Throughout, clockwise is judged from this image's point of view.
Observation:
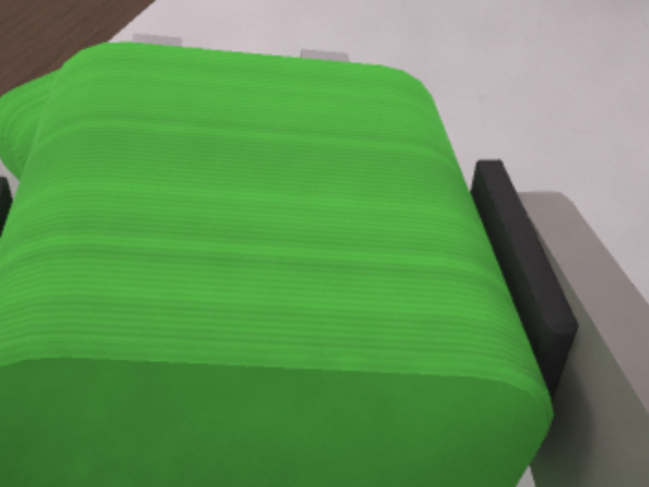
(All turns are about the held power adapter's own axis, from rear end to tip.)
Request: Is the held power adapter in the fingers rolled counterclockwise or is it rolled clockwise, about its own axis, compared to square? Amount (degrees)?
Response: clockwise, 8.2°

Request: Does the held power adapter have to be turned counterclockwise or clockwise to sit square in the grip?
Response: counterclockwise
